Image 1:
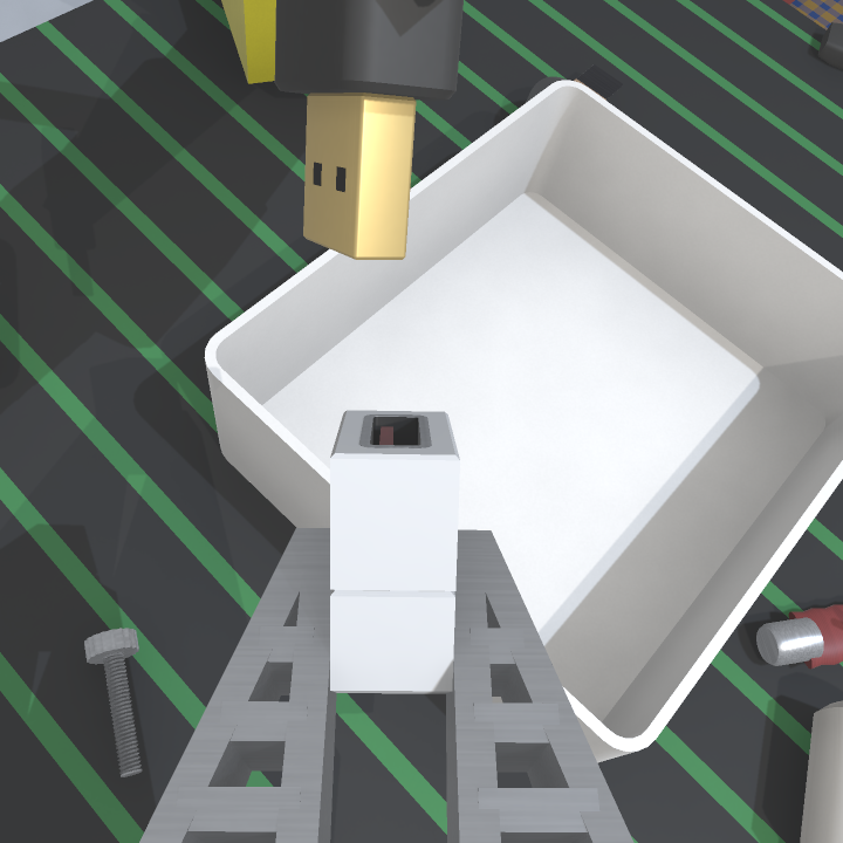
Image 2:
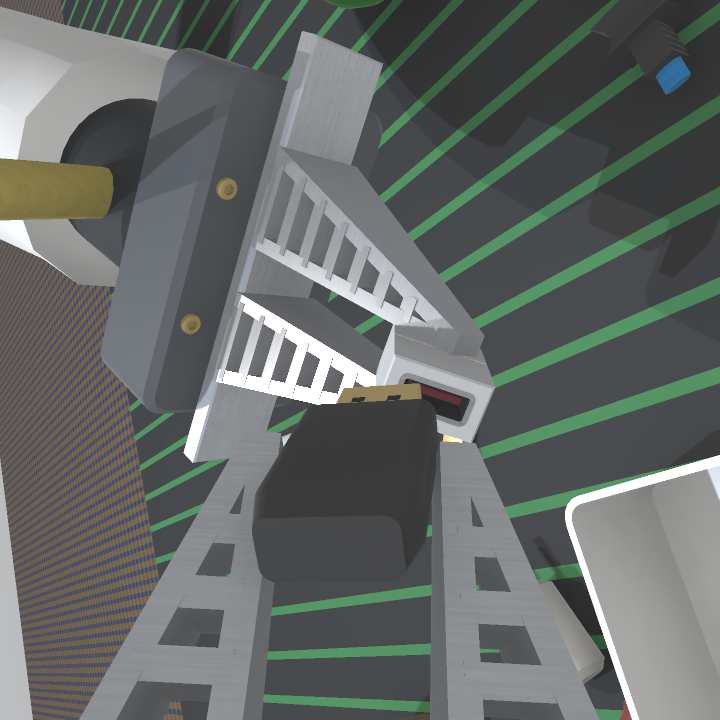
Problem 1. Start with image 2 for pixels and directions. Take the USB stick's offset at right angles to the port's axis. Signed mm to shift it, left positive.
-8.4 mm
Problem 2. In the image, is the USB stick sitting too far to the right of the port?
No
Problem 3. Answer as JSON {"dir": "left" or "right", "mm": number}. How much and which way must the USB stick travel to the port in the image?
{"dir": "right", "mm": 8.4}
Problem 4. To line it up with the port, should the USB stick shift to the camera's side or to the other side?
the other side
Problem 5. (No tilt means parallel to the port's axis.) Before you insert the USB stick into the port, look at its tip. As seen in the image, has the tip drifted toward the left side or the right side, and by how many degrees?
The right side, 7 degrees
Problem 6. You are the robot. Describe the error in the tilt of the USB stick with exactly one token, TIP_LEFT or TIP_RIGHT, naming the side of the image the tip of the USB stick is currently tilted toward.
TIP_RIGHT
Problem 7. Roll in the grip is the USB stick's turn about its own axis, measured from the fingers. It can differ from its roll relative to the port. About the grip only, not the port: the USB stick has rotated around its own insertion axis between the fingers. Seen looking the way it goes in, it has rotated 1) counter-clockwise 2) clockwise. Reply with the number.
1
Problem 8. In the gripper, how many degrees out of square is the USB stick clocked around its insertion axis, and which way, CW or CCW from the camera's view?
10° CCW
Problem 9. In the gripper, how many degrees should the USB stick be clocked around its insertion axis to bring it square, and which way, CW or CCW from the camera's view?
10° CW
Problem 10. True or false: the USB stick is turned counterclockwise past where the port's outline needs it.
True
